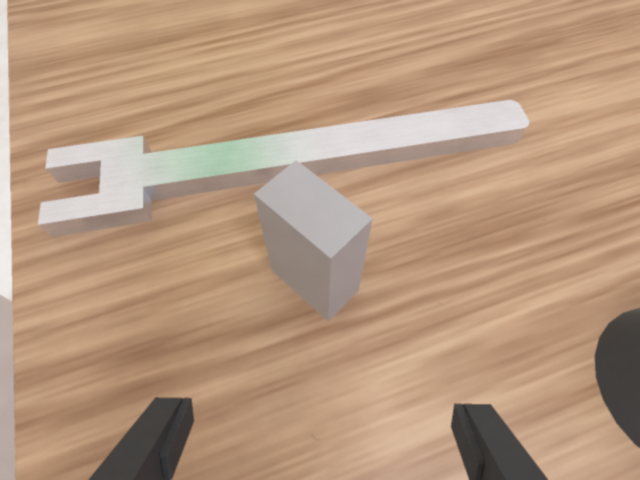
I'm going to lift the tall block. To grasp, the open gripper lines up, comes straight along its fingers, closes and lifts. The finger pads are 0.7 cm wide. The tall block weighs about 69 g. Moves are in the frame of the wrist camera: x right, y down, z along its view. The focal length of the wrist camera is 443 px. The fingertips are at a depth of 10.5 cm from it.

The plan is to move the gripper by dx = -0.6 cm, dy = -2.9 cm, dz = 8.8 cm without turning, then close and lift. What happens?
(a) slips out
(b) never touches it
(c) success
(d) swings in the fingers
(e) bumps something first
a

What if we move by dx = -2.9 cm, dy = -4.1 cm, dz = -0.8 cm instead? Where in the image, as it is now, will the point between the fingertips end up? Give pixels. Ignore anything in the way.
(189, 235)

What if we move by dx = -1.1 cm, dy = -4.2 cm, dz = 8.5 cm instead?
(296, 236)
